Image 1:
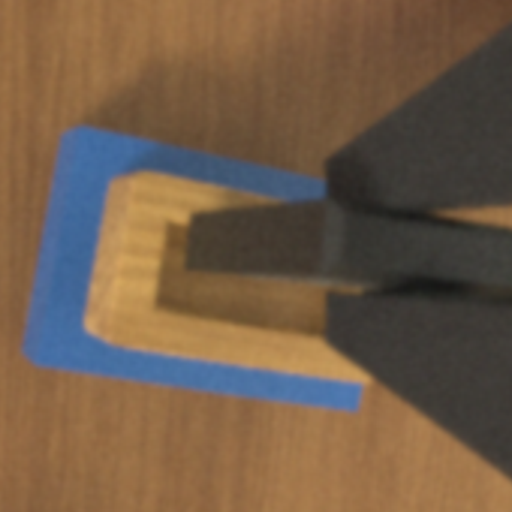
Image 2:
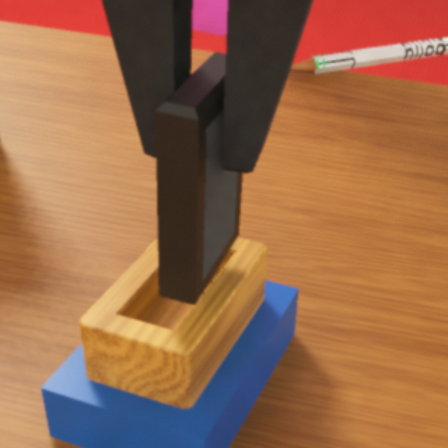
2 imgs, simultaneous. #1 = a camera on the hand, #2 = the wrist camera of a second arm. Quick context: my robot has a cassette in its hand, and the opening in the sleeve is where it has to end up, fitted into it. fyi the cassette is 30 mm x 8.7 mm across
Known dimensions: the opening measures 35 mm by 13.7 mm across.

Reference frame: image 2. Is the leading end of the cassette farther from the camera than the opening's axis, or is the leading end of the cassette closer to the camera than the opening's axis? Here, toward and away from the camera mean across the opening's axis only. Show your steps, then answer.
Image 2: leading end at (201, 268), opening at (180, 280)
Image 1: leading end at (271, 252), opening at (264, 282)
Let g be the gap along the axis, d the offset away from image 2's camera, and s the offset to the right in image 2
s ≈ 5.0 mm
In image 2 it looks 2.7 mm out along the axis: 0.82 g + 0.57 d - 0.01 s = 2.7
In image 1 it looks 0.4 mm out along the axis: 0.4 g - 0.83 d - 0.38 s = 0.4
Solving: g = 4.0 mm, d = -0.9 mm
=> closer
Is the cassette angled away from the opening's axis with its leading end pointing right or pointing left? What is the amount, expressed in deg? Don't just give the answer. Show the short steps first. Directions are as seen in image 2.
Leading end at (201, 268)
30 mm back along its center line: (203, 154)
If it were straight, that would be at (200, 151)
The difference has a component of 3.5 px right
At about 4.73 px/mm, that's 3.5 / 4.73 = 0.7 mm
Its back end leans asin(0.7 / 30) = 1° that way, so its leading end points left
=> left, 1 deg
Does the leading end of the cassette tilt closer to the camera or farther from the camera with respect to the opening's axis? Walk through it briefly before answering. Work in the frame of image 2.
If it were straight, the cassette would be seen about 56° from end-on
It's seen about 54° from end-on
Its back end leans 56 - 54 = 2° closer to the camera, so its leading end points farther from the camera
=> farther
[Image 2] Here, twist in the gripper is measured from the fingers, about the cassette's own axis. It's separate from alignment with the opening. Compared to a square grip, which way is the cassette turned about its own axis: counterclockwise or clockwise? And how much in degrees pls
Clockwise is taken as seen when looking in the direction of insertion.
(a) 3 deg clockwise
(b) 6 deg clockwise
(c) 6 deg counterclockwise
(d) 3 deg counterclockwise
b
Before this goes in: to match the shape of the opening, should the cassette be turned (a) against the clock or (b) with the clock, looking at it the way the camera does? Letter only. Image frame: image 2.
b
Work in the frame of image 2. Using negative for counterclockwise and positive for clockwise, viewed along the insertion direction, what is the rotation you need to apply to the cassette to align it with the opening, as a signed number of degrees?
+4°
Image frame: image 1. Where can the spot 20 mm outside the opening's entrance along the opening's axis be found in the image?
(318, 291)
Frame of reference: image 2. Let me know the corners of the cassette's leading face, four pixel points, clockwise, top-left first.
(209, 236), (231, 241), (191, 304), (167, 298)
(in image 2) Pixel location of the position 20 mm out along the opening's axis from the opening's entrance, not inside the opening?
(178, 207)
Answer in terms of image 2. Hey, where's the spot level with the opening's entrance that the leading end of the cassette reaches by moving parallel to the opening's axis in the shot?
(201, 282)
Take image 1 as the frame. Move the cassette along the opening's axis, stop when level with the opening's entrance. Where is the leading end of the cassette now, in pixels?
(262, 251)
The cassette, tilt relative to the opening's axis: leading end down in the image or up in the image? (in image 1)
down
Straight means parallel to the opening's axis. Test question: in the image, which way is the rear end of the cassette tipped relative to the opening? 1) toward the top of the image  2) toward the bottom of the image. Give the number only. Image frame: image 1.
1
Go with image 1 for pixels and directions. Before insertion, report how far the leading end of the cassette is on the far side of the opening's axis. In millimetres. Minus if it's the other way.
-1.1
